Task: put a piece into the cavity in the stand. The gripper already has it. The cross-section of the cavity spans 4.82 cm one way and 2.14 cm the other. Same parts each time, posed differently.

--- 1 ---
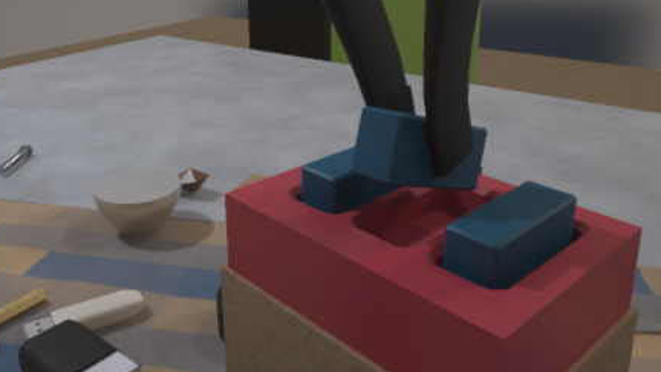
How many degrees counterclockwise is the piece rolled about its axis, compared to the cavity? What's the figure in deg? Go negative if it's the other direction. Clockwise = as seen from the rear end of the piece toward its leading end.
-3.0
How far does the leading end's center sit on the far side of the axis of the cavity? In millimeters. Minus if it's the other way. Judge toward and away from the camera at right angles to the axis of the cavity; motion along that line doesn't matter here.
-3.1
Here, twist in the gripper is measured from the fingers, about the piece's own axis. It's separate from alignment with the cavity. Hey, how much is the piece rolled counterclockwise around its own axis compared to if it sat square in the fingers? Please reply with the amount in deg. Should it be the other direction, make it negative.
-3.5
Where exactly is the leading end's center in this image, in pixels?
[415, 182]

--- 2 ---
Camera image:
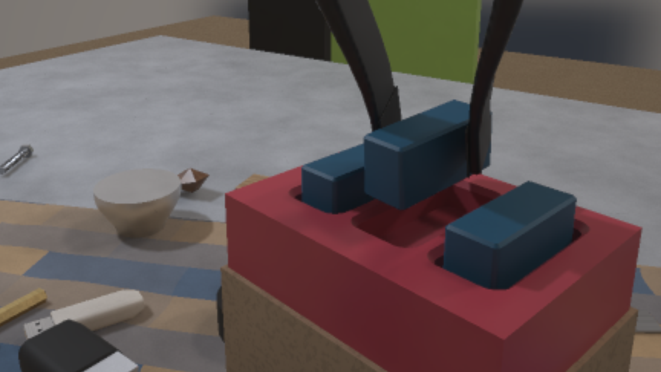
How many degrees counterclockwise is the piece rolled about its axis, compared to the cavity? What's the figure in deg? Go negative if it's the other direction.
-3.6
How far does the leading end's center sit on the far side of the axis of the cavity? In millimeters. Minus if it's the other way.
7.0
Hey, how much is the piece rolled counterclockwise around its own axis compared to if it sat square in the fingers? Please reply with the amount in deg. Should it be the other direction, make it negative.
-25.2
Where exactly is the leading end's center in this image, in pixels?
[429, 180]

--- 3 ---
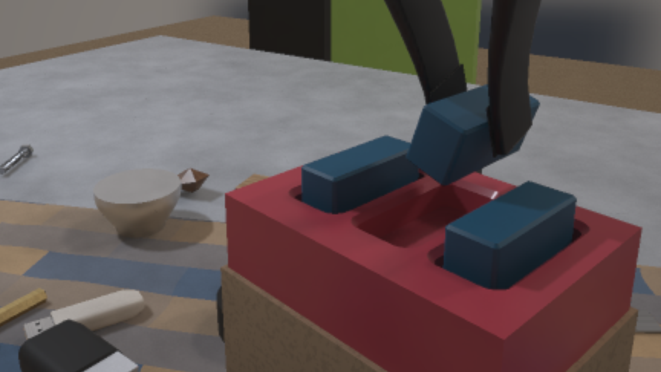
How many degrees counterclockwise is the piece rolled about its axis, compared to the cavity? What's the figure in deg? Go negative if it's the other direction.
0.0
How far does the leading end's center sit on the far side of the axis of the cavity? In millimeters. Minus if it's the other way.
14.6
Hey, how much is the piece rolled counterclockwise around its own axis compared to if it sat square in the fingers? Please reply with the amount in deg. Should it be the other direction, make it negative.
0.0
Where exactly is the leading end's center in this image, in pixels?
[464, 155]

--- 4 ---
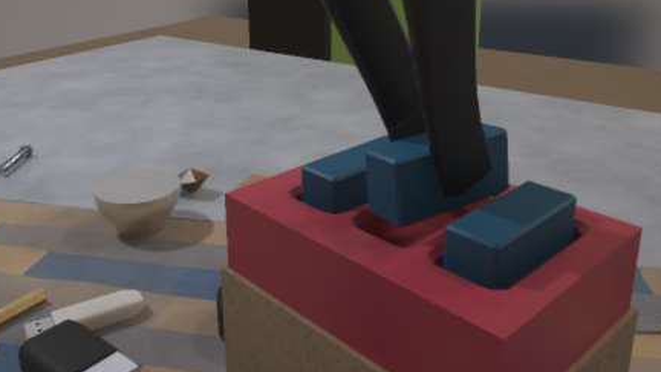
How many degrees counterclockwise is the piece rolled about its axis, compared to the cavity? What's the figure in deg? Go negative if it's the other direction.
-13.4
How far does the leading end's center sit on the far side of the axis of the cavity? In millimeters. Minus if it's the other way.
-2.1
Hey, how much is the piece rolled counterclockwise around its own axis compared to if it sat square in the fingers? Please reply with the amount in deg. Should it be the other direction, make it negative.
0.1
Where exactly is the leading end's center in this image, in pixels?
[440, 201]

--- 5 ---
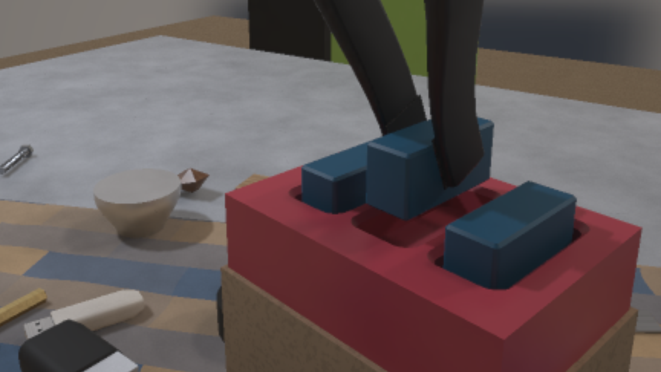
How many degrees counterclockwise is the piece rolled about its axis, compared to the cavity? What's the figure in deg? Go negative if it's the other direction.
0.0
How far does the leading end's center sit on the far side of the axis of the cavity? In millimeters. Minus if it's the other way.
0.0
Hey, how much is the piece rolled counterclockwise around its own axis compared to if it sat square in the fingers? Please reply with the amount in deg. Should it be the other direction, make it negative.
0.0
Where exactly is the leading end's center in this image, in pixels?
[430, 192]

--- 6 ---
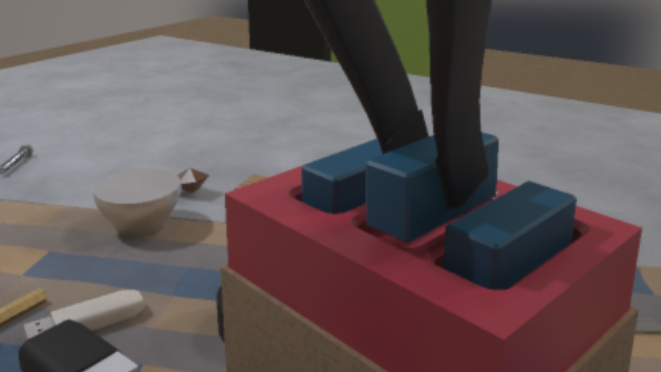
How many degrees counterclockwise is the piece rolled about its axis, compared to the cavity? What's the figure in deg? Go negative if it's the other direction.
-1.0
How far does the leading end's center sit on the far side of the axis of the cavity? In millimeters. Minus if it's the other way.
-8.7
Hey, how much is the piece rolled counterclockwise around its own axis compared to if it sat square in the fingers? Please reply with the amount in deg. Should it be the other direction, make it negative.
-0.9
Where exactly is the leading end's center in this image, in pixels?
[433, 211]
